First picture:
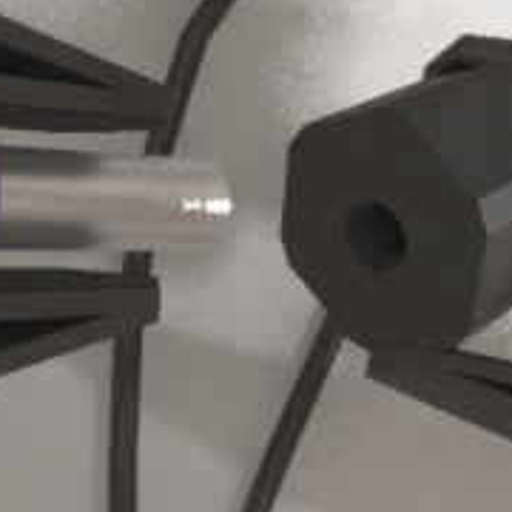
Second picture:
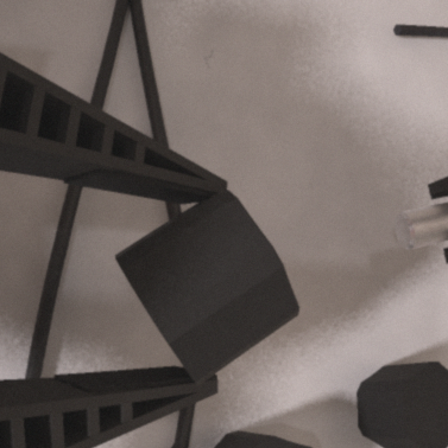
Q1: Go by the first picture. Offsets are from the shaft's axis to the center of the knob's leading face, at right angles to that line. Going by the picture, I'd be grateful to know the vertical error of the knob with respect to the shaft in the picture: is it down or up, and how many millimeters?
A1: Down, 2.6 mm

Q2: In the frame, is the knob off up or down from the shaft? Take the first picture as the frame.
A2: down

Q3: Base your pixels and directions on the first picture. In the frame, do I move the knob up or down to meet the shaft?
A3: up

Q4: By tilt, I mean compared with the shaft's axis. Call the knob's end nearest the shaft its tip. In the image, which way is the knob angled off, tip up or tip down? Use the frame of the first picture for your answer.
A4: Tip down

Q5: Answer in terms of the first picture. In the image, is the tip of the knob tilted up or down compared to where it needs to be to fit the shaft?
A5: down

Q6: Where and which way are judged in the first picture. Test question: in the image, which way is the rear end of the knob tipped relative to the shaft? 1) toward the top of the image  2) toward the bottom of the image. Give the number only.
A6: 1

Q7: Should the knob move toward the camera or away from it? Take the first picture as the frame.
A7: toward

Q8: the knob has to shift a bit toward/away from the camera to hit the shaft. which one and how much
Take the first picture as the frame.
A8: toward, 3.9 mm
